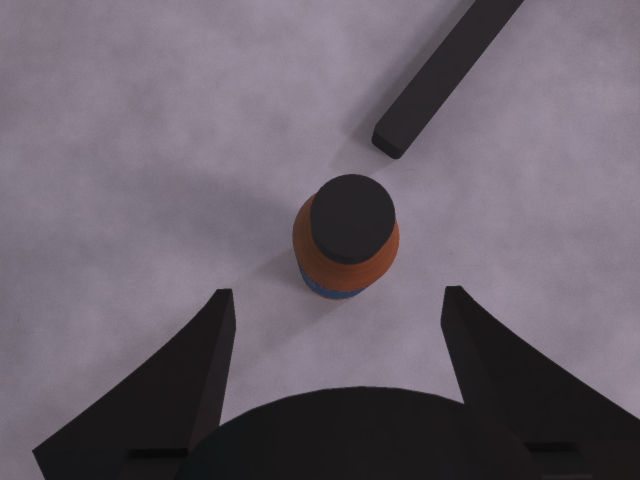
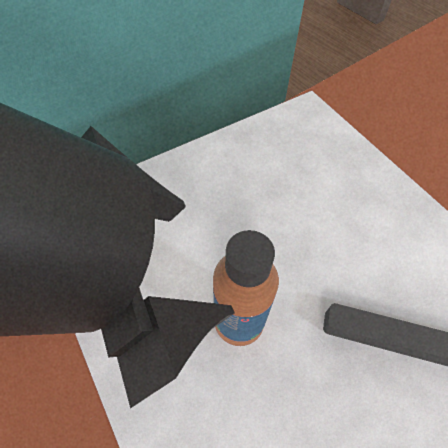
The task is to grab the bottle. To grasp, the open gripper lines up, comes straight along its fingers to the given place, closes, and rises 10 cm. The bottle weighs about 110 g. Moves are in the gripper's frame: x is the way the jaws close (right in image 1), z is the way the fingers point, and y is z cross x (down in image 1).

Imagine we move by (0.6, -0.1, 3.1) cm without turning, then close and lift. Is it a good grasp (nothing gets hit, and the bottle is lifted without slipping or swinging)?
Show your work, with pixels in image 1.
Open fingertips: (261, 251) and (439, 249)
Their height above the table: 10.6 cm
Way in: clear.
The fingers overlap it by 1.7 cm from their tips.
Width at the pads: 2.6 cm
Once gripped, the pads press on it about 15° from head-on.
Weight: about 110 g
Center of mass: (341, 248)
The pads can hold that.
Answer: Yes

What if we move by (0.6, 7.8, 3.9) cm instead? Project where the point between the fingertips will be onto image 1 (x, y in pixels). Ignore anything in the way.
(344, 388)

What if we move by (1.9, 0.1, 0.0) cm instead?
(399, 307)

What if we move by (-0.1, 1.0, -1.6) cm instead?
(338, 365)

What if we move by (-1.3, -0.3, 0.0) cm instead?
(295, 297)

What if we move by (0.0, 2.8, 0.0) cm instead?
(339, 371)

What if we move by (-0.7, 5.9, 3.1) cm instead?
(317, 372)

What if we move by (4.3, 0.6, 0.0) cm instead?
(472, 318)

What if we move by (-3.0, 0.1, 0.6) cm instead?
(244, 297)
